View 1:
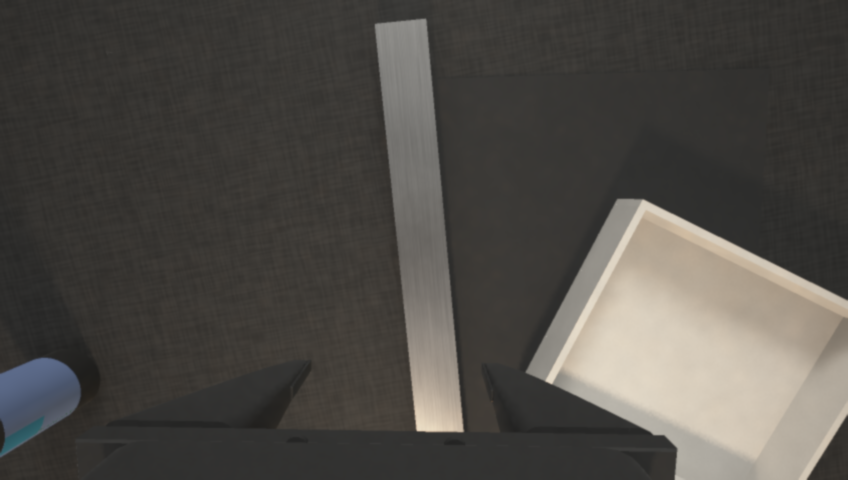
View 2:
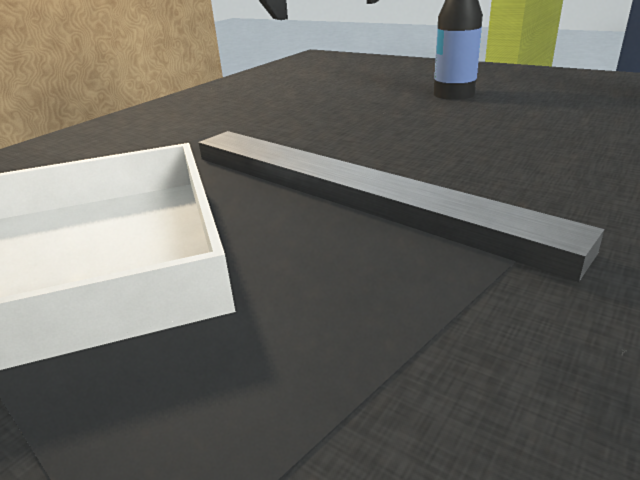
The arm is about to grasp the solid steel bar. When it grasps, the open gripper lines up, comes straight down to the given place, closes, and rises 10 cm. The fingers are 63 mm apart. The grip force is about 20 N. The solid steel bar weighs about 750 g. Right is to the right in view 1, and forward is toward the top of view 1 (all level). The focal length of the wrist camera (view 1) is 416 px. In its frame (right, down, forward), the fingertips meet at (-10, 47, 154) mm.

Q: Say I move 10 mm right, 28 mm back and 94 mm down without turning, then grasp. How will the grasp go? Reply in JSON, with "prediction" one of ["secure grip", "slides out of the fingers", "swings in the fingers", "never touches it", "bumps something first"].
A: {"prediction": "swings in the fingers"}
